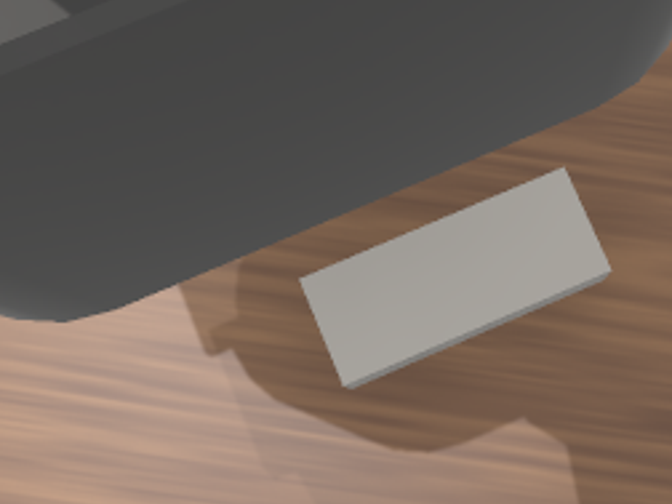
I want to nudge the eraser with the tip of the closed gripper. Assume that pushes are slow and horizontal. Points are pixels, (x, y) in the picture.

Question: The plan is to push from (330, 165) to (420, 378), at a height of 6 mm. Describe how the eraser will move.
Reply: It slides, and turns counterclockwise by about 55° (seen from above).
